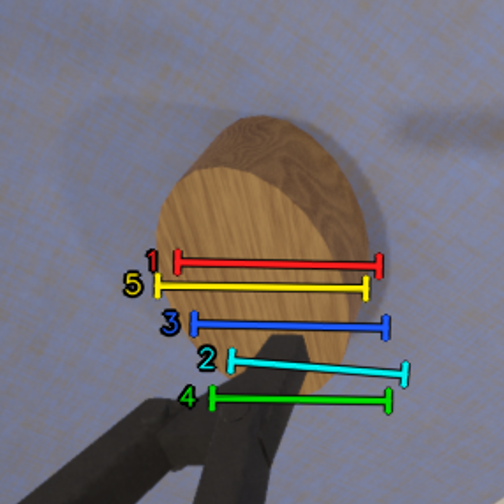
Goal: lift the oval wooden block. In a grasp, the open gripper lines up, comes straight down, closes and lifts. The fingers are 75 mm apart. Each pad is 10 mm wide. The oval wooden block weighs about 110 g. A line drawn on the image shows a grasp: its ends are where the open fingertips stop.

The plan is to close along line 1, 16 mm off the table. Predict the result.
It's held firmly, and lifts cleanly.
